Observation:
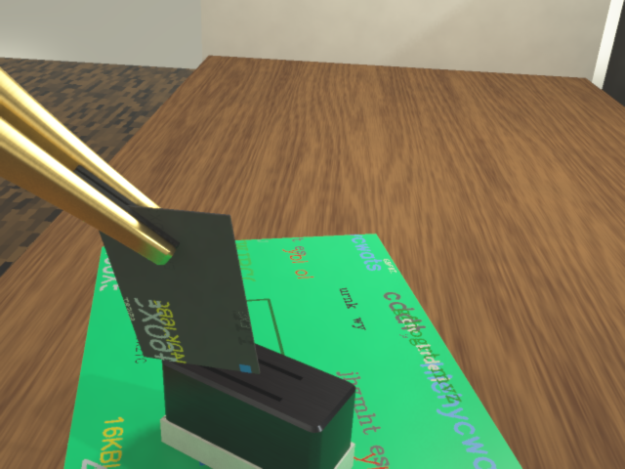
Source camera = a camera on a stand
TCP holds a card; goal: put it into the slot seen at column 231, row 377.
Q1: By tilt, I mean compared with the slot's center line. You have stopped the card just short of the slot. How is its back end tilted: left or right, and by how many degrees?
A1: Left, 8°
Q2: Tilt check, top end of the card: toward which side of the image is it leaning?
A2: Left
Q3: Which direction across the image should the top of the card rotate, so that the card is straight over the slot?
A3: Right
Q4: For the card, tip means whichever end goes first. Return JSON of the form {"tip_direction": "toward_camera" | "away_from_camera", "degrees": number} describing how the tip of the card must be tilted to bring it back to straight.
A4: {"tip_direction": "toward_camera", "degrees": 12}
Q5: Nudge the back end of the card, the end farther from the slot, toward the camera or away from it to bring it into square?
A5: Away from it
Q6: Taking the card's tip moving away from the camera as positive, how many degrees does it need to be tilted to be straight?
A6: -12°
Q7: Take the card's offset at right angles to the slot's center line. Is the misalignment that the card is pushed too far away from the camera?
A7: No
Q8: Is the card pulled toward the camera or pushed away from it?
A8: pulled
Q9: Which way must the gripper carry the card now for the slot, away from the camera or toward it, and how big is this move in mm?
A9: Away from the camera, 12.5 mm.
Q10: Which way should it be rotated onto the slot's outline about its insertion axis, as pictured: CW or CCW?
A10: CW
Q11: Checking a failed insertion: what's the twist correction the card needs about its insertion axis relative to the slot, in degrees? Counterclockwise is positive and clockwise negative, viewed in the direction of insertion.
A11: -17°
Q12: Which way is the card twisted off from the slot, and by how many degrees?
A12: Counterclockwise, 17°
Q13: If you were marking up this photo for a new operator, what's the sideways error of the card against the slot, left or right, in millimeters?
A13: Left, 13.3 mm
